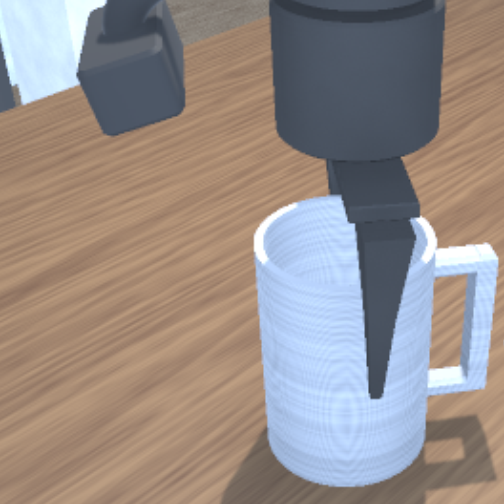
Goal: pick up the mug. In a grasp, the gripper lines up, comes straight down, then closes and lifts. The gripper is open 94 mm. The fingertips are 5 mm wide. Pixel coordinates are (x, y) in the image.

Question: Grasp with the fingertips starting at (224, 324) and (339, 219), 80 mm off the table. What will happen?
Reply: It slips out as the fingers close.
